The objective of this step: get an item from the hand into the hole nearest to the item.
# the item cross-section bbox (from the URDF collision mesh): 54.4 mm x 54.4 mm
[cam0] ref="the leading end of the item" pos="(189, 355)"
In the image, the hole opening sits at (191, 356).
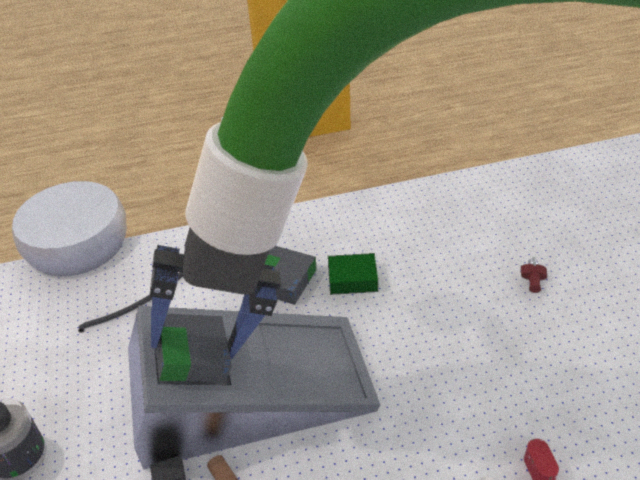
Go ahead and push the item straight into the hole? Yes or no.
Yes. It's lined up and straight, so guide it straight in.
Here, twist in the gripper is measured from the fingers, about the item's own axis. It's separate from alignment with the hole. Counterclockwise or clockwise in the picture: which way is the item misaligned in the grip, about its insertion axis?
counterclockwise
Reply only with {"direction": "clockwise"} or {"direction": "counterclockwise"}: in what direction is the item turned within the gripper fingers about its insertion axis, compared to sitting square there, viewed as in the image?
{"direction": "counterclockwise"}
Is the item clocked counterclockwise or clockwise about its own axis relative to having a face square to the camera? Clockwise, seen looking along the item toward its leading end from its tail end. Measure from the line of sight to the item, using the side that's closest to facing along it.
counterclockwise
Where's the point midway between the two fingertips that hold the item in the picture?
(192, 347)
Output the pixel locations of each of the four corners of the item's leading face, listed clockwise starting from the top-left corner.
(153, 329), (216, 332), (225, 381), (158, 381)
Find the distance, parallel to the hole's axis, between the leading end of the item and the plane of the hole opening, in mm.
1.0 mm
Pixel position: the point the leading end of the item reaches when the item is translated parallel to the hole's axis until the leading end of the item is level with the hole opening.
(189, 356)
